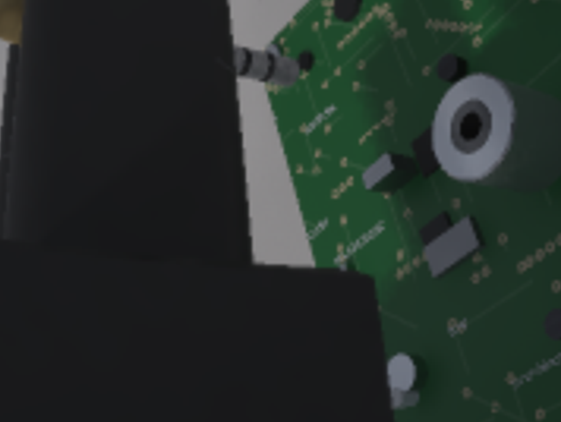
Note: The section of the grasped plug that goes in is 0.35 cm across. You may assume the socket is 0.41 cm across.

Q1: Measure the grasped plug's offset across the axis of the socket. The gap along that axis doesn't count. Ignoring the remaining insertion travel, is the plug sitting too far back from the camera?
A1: Yes.
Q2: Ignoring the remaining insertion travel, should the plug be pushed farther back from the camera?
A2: No.
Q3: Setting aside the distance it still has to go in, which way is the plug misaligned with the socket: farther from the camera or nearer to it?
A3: Farther
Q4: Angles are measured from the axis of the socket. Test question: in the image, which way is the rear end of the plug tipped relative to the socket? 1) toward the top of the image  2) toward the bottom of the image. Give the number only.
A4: 2
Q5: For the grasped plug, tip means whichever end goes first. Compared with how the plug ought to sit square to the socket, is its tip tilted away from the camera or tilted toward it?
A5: Away from the camera
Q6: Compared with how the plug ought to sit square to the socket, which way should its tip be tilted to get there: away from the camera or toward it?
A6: Toward it
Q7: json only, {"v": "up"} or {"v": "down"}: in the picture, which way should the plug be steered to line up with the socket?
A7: {"v": "down"}
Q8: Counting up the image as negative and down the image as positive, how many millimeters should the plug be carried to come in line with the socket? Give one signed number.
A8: +0.7 mm
